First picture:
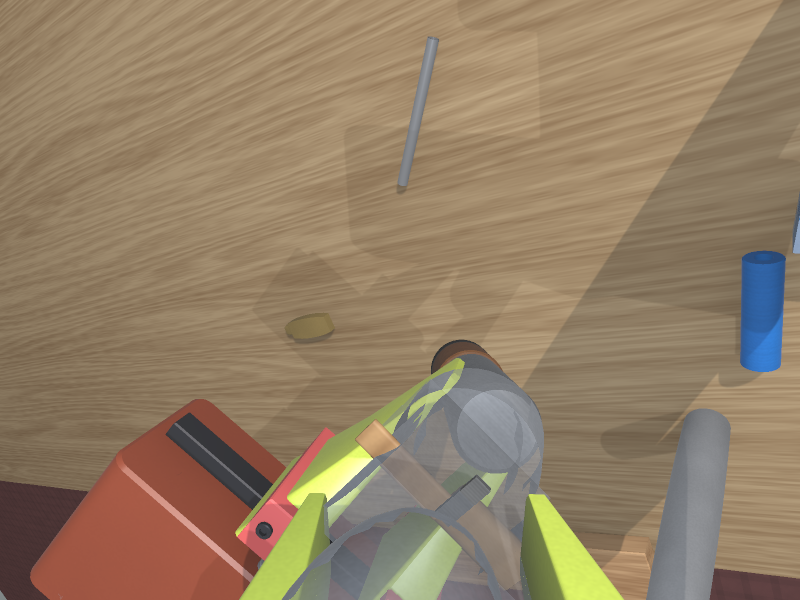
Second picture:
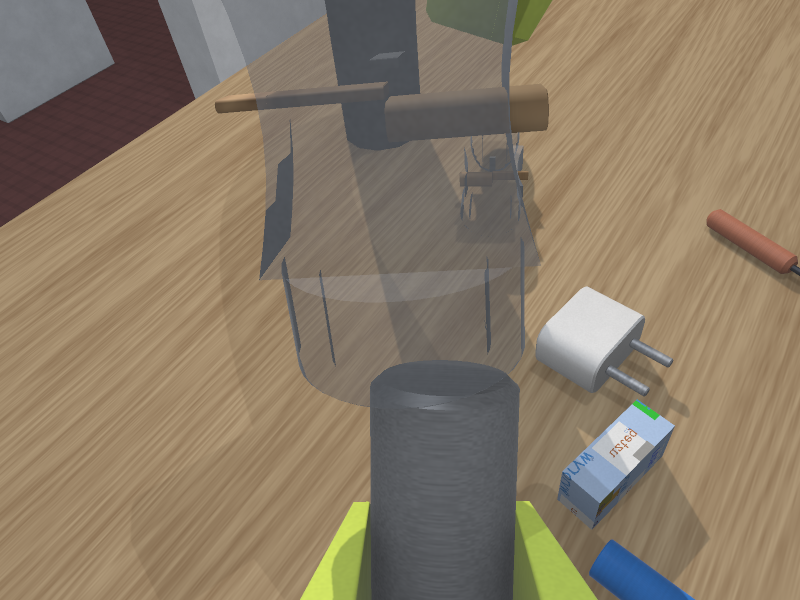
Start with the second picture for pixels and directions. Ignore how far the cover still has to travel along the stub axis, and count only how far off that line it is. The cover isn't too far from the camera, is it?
No, it isn't.

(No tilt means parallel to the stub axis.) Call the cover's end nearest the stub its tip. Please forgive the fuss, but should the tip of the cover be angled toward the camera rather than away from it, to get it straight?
Yes

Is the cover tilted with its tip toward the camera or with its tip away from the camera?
It's tilted 17° with its tip away from the camera.

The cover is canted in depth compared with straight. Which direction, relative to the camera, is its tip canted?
Away from the camera

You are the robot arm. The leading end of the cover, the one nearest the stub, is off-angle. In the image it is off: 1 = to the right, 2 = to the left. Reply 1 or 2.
1

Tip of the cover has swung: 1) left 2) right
2

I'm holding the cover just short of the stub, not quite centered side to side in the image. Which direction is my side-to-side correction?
Rightward.

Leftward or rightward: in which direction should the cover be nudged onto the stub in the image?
Rightward

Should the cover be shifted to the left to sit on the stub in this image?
No
